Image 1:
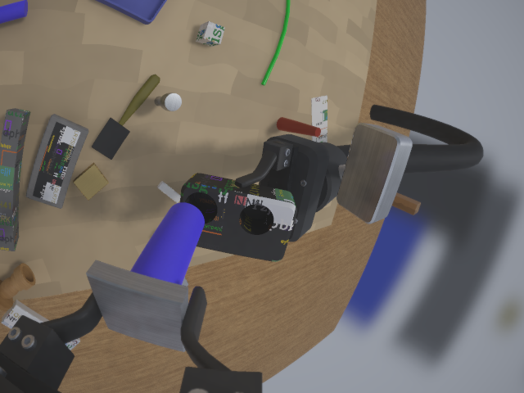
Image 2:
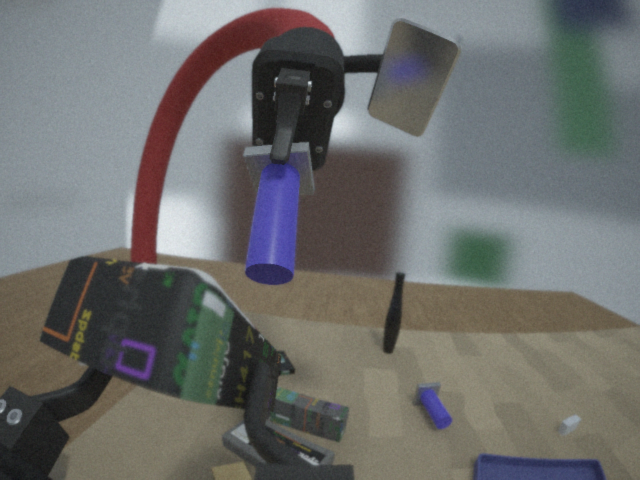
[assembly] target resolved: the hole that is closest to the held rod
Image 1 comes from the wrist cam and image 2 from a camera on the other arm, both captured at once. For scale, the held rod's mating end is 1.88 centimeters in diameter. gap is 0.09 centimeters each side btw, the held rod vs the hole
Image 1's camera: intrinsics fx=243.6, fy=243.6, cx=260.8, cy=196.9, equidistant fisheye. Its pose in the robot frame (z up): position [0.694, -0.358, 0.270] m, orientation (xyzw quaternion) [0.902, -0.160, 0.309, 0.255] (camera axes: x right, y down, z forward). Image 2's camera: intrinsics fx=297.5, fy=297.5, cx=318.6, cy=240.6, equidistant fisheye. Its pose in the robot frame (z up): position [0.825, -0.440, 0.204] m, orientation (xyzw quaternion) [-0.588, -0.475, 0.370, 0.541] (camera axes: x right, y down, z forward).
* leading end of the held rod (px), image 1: [185, 219]
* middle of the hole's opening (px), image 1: [200, 208]
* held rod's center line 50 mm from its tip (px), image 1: [146, 298]
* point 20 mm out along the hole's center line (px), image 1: [191, 224]
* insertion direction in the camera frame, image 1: [0.01, -0.36, 0.93]
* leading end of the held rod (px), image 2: [269, 274]
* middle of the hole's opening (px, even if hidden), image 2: [239, 339]
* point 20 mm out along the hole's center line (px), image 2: [250, 288]
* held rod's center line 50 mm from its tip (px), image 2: [280, 179]
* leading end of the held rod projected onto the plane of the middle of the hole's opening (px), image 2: [256, 343]
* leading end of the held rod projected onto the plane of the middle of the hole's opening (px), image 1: [199, 199]
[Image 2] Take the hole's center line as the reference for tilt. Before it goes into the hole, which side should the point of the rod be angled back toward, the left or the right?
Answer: It should be angled back toward the left.
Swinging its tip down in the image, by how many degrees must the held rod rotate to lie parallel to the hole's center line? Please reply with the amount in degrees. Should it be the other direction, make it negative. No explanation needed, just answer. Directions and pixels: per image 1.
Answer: 5
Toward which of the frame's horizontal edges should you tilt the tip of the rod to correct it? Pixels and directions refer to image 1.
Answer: Toward the bottom edge
